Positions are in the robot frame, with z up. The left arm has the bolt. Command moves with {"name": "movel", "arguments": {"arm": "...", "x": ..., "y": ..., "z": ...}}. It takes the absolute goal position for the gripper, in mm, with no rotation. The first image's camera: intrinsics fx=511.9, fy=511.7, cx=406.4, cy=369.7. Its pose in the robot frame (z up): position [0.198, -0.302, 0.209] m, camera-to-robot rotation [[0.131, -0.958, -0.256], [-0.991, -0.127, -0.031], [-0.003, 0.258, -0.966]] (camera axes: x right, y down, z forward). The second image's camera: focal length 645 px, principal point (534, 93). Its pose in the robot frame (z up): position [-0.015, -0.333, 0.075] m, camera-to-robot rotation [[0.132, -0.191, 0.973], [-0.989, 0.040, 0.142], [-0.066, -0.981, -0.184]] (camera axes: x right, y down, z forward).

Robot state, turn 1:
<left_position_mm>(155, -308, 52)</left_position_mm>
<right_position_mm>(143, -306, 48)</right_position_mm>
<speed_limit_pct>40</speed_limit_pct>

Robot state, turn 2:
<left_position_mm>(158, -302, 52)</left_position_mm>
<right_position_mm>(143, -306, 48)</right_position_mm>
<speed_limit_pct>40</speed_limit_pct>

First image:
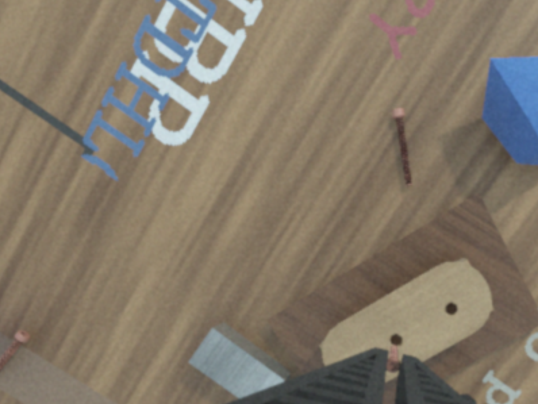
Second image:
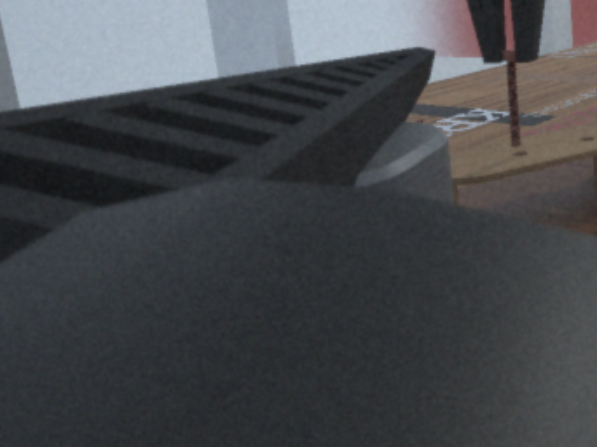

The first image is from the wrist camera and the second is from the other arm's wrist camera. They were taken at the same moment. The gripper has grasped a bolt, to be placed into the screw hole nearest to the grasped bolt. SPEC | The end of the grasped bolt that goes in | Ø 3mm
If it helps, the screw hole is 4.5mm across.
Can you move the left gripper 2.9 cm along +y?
{"name": "movel", "arguments": {"arm": "left", "x": 158, "y": -273, "z": 52}}
